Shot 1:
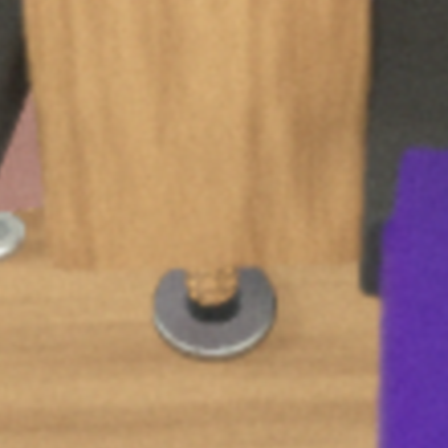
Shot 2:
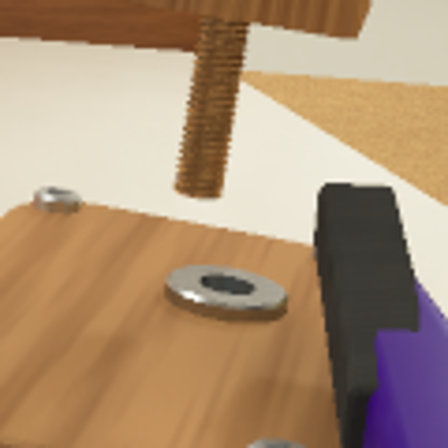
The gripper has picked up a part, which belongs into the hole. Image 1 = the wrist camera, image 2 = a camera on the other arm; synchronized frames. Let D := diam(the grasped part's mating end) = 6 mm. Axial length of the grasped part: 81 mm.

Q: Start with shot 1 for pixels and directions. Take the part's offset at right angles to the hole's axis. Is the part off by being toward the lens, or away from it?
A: Toward the lens, 5 mm.

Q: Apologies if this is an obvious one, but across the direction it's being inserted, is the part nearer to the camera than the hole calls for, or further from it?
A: nearer

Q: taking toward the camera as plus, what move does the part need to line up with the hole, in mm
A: -5 mm
